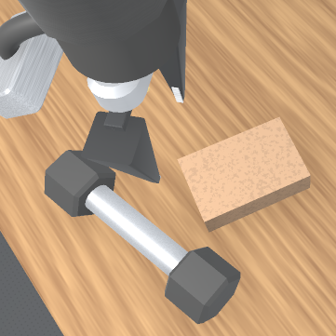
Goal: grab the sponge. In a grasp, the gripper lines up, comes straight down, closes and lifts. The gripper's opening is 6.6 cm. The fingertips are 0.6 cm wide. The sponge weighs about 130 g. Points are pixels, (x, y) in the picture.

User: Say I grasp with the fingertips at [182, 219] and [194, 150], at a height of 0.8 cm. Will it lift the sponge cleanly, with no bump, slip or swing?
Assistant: No.
